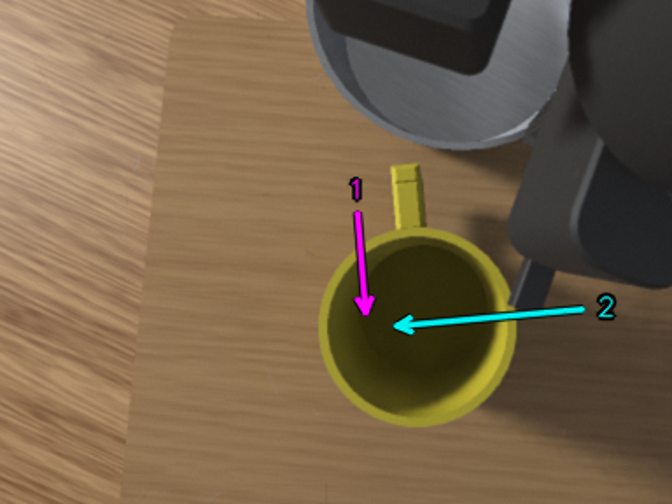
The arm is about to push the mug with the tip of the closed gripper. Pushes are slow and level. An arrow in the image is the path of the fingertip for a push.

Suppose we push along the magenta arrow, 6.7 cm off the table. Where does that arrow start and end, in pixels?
From (357, 213) to (365, 312)

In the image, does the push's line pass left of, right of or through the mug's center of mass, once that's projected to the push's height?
Left of it

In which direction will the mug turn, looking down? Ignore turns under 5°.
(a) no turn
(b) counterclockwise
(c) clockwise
b
